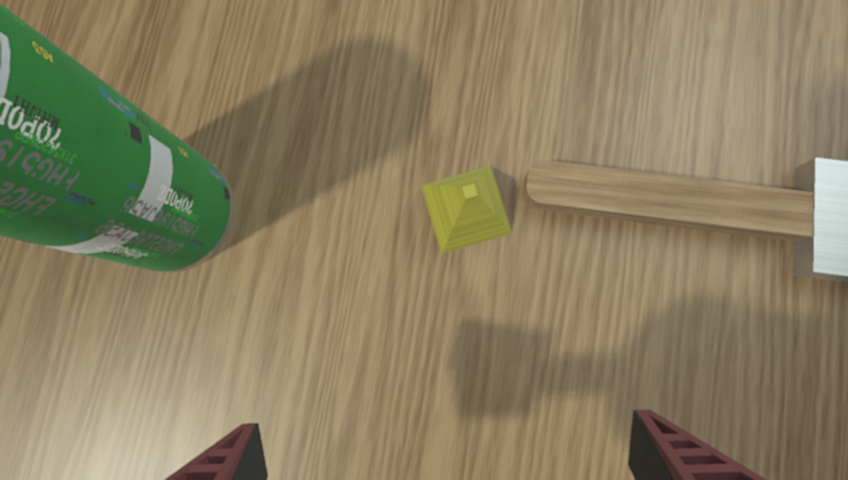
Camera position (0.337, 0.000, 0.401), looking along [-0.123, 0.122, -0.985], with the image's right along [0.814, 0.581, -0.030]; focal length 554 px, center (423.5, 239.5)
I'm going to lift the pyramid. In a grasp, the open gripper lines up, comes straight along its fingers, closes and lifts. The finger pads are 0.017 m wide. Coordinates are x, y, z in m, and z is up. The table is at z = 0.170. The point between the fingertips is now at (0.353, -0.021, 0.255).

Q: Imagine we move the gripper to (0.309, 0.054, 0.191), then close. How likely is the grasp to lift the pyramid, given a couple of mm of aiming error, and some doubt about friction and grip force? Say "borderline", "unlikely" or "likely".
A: likely

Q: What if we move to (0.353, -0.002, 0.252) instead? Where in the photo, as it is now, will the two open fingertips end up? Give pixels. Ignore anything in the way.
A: (312, 384) and (665, 372)

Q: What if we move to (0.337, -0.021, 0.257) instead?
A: (212, 412) and (578, 400)

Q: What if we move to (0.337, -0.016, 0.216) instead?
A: (272, 382) and (555, 372)
